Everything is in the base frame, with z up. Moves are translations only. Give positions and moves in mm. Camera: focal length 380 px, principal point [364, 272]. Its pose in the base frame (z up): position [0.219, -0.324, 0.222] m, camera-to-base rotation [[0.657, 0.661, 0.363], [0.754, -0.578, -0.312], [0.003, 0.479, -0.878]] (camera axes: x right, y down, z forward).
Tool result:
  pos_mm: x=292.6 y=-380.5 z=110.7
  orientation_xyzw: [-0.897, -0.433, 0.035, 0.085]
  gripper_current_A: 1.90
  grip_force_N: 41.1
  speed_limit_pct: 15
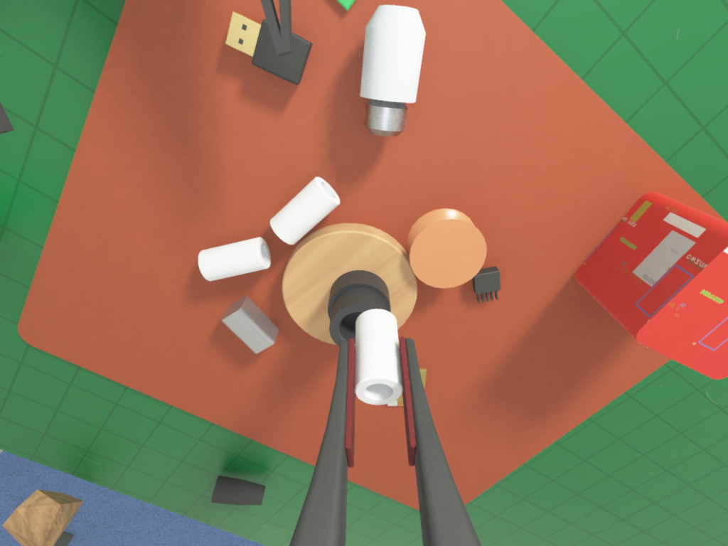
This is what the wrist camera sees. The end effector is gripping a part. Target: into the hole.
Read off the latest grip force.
41.1 N
